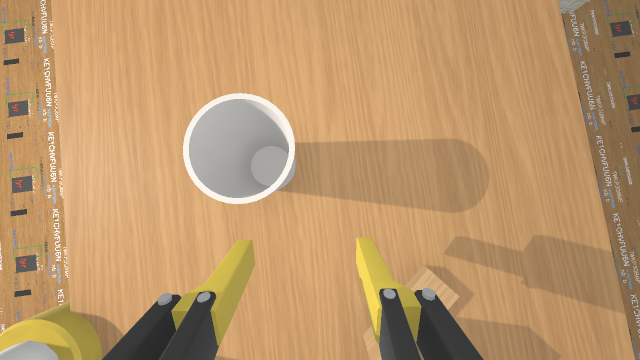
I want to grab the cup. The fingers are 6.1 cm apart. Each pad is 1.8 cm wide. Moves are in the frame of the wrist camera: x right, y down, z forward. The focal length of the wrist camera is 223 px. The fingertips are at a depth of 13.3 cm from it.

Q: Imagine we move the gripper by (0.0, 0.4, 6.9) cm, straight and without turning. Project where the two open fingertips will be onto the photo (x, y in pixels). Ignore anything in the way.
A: (276, 232) and (344, 231)

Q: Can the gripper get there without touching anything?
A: Yes.

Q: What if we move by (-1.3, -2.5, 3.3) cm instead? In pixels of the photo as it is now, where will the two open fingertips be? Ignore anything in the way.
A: (250, 204) and (332, 202)

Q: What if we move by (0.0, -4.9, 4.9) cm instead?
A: (271, 172) and (346, 171)

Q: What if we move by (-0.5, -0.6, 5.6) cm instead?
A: (267, 224) and (339, 223)

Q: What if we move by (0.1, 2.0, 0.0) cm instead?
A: (254, 286) and (357, 284)
